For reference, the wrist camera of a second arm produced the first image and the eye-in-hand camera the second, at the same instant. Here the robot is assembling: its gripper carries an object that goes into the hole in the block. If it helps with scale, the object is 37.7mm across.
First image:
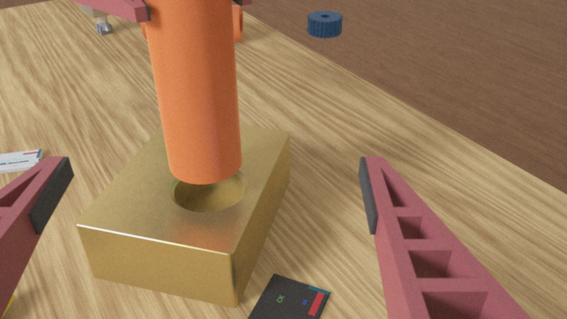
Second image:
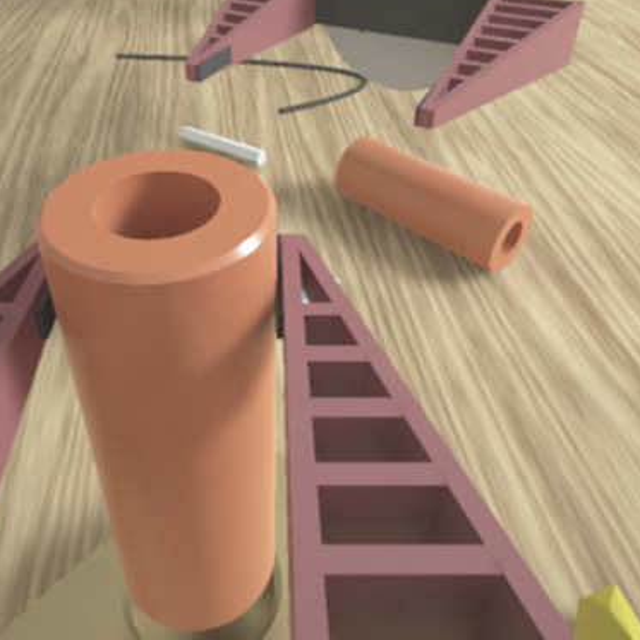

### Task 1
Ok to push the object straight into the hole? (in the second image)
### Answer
Yes. It's lined up and straight, so slide it straight in.
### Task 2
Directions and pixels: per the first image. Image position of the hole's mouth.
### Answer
[209, 186]
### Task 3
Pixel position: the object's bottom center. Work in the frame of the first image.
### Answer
[206, 162]
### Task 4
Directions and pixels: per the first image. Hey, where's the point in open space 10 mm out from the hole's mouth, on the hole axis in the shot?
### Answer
[207, 171]
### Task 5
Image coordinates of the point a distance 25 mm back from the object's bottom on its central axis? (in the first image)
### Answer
[201, 120]
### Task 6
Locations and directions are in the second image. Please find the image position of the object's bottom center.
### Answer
[198, 550]
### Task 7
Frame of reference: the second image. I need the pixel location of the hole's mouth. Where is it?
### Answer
[202, 583]
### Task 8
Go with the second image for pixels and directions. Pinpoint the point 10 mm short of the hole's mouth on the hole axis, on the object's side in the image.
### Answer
[200, 563]
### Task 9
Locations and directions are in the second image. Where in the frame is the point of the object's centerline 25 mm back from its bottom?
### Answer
[191, 492]
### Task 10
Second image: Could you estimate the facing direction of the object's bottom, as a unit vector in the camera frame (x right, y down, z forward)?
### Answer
[0.00, 0.81, 0.59]
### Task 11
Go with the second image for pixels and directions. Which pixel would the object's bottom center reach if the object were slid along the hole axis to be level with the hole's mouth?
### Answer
[202, 583]
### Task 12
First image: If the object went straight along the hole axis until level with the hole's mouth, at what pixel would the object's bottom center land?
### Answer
[209, 186]
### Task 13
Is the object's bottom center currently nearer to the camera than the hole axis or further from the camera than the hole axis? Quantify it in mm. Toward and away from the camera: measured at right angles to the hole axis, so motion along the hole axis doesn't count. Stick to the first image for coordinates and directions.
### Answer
0.1 mm further
